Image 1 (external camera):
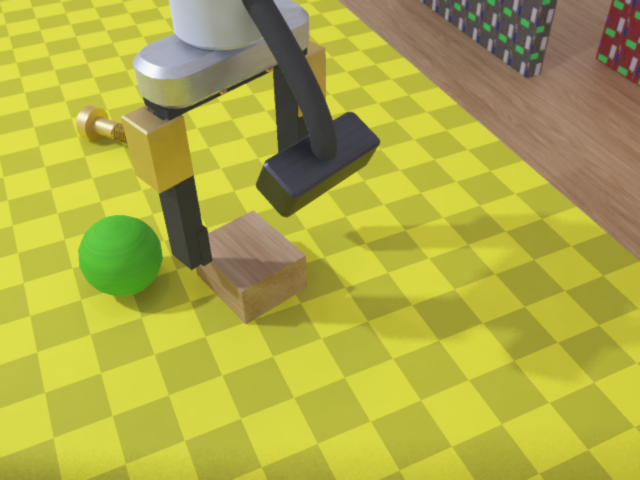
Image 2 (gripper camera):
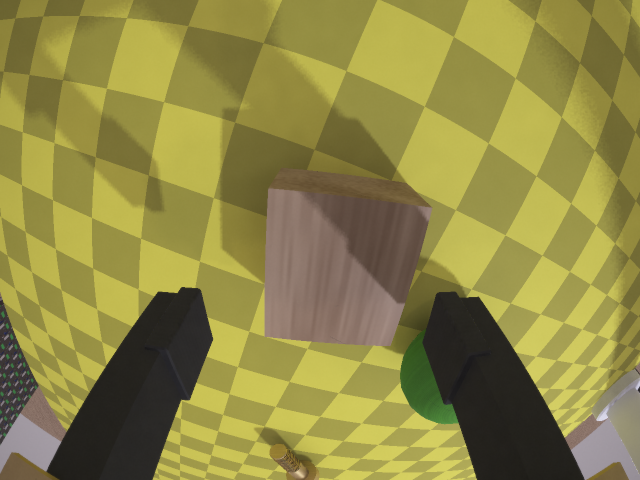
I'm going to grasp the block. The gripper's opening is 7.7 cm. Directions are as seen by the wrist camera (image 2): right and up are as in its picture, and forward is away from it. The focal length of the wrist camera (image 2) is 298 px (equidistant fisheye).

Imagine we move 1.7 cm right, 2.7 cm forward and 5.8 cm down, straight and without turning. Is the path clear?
No.

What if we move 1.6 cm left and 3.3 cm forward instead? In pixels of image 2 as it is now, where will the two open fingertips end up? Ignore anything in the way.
[201, 296] and [368, 302]

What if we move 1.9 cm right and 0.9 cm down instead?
[261, 342] and [473, 337]

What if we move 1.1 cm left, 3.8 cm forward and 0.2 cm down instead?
[215, 298] and [377, 303]
